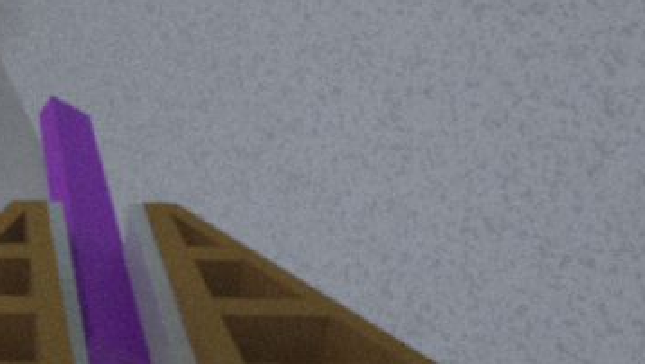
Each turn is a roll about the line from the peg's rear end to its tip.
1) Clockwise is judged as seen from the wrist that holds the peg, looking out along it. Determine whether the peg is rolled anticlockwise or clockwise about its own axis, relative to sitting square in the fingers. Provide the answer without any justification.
Clockwise
